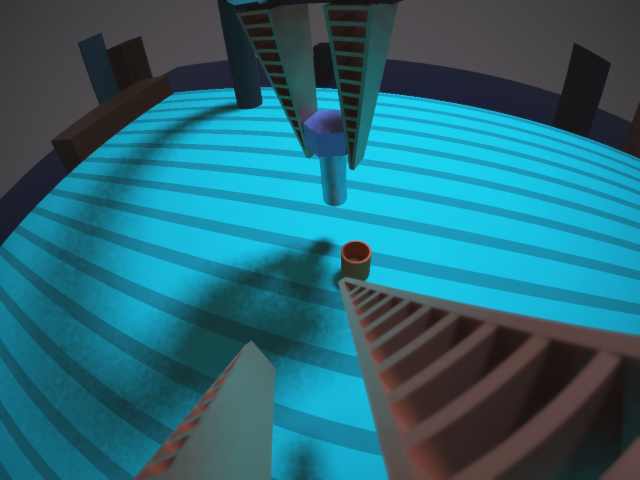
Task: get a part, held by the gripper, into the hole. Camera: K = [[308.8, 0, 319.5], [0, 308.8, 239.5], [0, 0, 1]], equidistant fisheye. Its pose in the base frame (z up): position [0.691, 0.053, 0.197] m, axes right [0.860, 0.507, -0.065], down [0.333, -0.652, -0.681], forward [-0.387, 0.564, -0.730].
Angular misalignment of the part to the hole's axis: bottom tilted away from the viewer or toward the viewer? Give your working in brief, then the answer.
Bottom at (335, 199)
50 mm back along its center line: (332, 148)
If it were straight, that would be at (332, 144)
The difference has a component of 3.1 px toward the viewer
At about 0.71 px/mm, that's 3.1 / 0.71 = 4.4 mm
Its back end leans asin(4.4 / 50) = 5° that way, so its bottom points away from the viewer
Final answer: Away

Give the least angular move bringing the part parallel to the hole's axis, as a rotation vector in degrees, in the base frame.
[-5, -2, 0]

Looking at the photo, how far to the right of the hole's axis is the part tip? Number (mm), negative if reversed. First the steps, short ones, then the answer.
Bottom at (335, 199), hole at (356, 251)
Gap along the axis ≈ 15.3 mm
Pushed straight in, it lands at (335, 213)
Its miss has a component of 20.2 px to the left
Scale that way ≈ 1.28 px/mm
Offset = 20.2 / 1.28 = 15.8 mm
Final answer: -15.8

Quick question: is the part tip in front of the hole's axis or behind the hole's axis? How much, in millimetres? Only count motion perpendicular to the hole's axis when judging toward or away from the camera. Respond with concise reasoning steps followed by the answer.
Bottom at (335, 199), hole at (356, 251)
Gap along the axis ≈ 15.3 mm
Pushed straight in, it lands at (335, 213)
Its miss has a component of 37.7 px away from the viewer
Scale that way ≈ 0.91 px/mm
Offset = 37.7 / 0.91 = 41.4 mm
Final answer: Behind, 41.4 mm

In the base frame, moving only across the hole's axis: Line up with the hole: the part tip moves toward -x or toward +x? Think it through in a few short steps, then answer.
Move to the right ≈ 15.8 mm, along [0.89, 0.46, 0.00]
Move away from the viewer ≈ -41.4 mm, along [-0.46, 0.89, 0.00]
x: 15.8 × 0.89 + -41.4 × -0.46 = 33.1 mm
Final answer: +x

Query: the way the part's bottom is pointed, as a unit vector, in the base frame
[-0.03, 0.08, -1.00]
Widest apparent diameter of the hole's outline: 26 px
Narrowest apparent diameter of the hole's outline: 20 px
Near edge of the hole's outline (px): (356, 261)
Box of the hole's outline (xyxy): [343, 241, 369, 261]
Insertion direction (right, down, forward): [0.06, 0.68, 0.73]
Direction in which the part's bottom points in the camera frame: [0.08, 0.61, 0.79]
